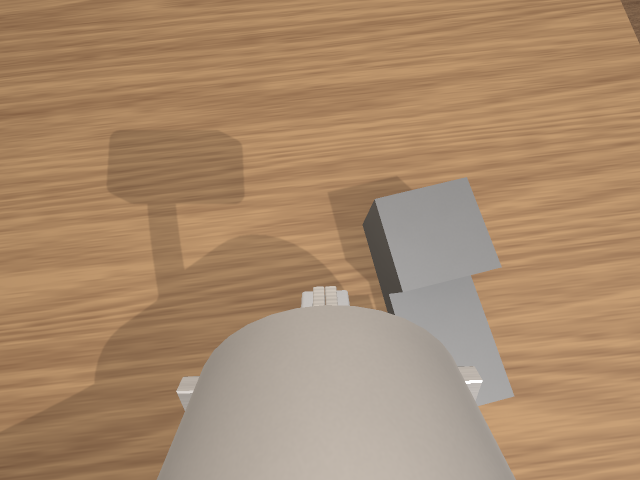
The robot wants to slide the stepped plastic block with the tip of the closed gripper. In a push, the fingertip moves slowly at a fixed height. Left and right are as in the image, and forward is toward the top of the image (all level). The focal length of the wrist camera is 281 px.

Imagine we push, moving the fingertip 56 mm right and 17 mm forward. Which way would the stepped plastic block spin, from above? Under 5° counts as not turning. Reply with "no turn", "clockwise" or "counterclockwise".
clockwise

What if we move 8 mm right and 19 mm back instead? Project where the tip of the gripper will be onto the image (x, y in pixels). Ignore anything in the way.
(341, 341)

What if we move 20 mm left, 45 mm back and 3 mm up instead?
(280, 404)
